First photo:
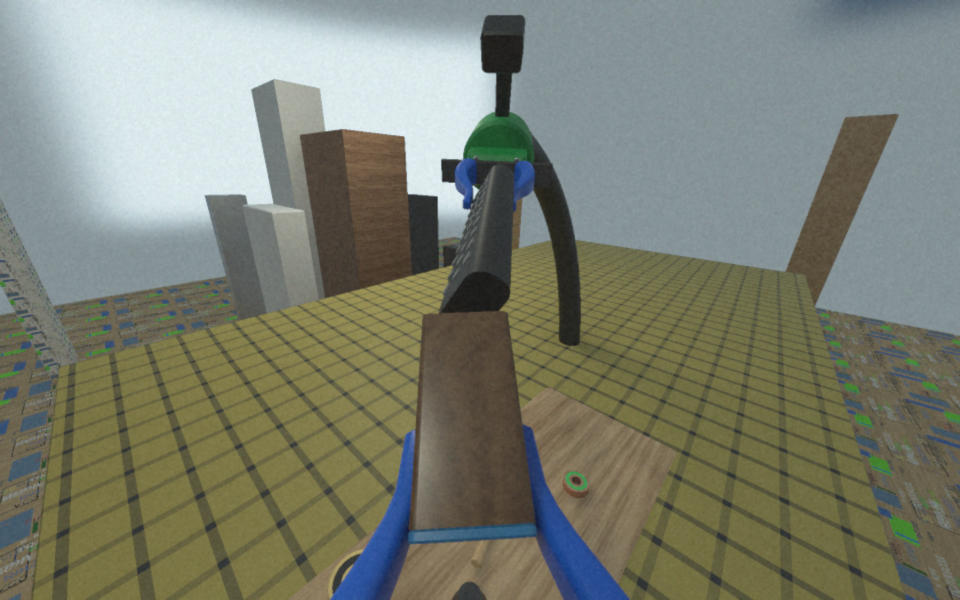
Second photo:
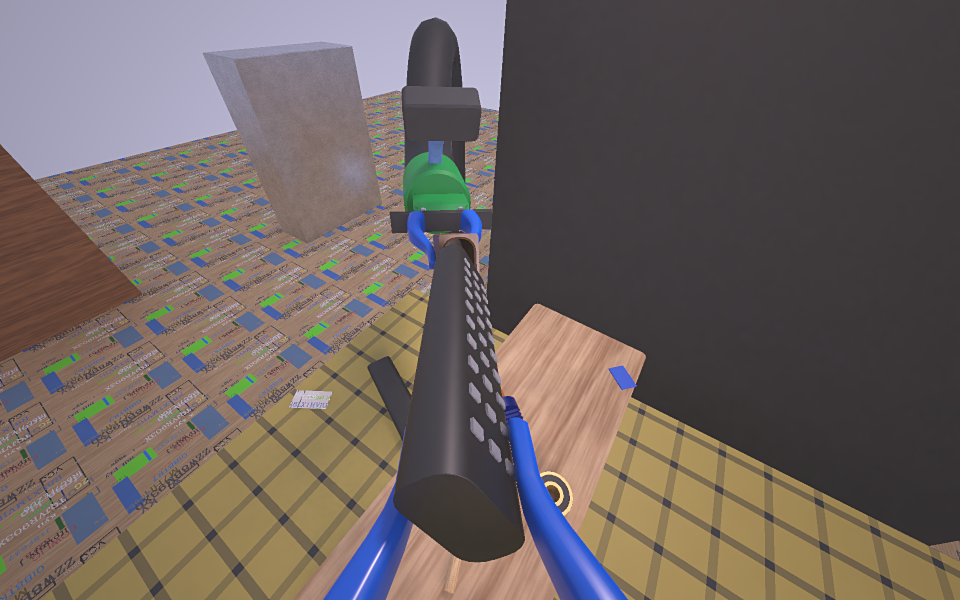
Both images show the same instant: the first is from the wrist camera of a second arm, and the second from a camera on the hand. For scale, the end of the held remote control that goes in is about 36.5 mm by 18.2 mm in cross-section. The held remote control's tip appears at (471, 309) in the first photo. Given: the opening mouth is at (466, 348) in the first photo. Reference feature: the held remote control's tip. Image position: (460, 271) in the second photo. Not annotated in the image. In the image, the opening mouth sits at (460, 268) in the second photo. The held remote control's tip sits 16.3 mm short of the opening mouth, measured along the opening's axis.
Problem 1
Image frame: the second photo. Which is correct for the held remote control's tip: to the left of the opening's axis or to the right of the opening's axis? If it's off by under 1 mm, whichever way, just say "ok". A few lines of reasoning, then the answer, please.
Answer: Tip at (460, 271), opening at (460, 268)
Gap along the axis ≈ 16.3 mm
Pushed straight in, it lands at (456, 268)
Its miss has a component of 3.4 px to the left
Scale that way ≈ 1.52 px/mm
Offset = 3.4 / 1.52 = 2.2 mm
=> Left
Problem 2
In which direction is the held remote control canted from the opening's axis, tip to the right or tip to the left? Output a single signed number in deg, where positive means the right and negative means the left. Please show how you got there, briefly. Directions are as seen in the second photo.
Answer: Tip at (460, 271)
50 mm back along its center line: (461, 314)
If it were straight, that would be at (477, 285)
The difference has a component of 15.4 px to the left
At about 2.14 px/mm, that's 15.4 / 2.14 = 7.2 mm
Its back end leans asin(7.2 / 50) = 8° that way, so its tip points to the right
=> 8
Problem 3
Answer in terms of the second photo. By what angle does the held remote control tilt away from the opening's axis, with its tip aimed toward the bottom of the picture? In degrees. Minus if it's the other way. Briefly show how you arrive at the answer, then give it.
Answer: Tip at (460, 271)
50 mm back along its center line: (461, 314)
If it were straight, that would be at (477, 285)
The difference has a component of 29.2 px toward the bottom of the picture
At about 2.12 px/mm, that's 29.2 / 2.12 = 13.8 mm
Its back end leans asin(13.8 / 50) = 16° that way, so its tip points toward the top of the picture
=> -16
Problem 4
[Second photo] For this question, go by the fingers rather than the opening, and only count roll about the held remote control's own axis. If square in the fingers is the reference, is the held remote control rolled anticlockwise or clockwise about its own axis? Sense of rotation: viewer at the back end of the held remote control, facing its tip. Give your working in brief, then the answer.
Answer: Across its tip, its midline runs from (447, 278) to (473, 264)
Square in the fingers, that would run from (445, 272) to (475, 271)
So it's rolled about 29° anticlockwise
=> Anticlockwise
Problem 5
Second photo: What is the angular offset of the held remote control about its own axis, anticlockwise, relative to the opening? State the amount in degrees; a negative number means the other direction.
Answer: 29
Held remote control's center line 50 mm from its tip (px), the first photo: (482, 247)
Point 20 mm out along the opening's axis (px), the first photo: (464, 302)
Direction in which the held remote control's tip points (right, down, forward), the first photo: [-0.11, 0.60, -0.79]
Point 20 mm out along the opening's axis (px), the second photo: (465, 272)
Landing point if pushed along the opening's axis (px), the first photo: (472, 348)
